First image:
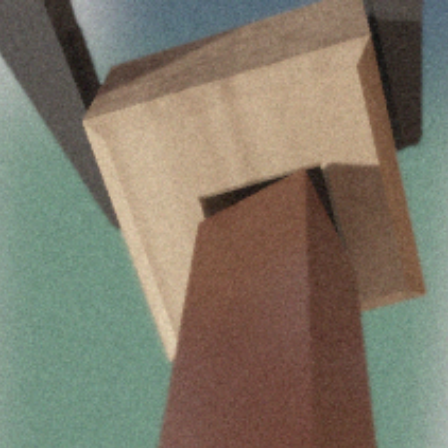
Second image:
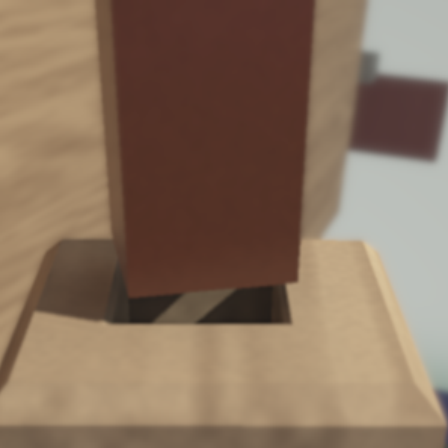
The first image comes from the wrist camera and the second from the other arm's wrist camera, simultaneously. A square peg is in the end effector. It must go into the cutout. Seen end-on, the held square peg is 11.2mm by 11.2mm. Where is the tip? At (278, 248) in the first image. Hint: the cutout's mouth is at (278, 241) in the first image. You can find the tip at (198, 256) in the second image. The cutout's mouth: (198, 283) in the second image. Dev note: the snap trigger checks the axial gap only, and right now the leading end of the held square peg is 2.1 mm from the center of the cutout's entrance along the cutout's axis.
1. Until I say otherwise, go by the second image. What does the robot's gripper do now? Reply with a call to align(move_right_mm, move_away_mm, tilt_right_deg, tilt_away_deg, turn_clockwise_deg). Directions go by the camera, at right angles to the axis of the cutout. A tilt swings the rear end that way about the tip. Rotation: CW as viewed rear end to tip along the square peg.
align(0.0, 0.1, 0, 0, 12)
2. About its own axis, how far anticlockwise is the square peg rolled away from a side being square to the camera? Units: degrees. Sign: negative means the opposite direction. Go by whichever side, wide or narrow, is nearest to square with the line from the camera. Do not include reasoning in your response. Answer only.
10.6
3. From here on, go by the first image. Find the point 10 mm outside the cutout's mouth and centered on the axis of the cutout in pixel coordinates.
(277, 279)
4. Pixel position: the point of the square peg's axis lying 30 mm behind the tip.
(275, 388)
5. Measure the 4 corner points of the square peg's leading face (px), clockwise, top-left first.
(198, 223), (304, 167), (356, 272), (254, 322)
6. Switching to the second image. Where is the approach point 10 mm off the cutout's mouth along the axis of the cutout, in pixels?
(198, 141)
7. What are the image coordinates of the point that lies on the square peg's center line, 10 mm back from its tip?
(197, 107)
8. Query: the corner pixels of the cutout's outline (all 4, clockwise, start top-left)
(125, 251), (274, 251), (284, 321), (110, 320)
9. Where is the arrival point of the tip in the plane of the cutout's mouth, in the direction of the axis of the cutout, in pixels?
(198, 284)
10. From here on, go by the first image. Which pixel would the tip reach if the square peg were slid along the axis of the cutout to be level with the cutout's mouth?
(278, 240)
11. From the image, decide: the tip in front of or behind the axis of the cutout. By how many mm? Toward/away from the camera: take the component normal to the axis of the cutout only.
in front, 0.1 mm
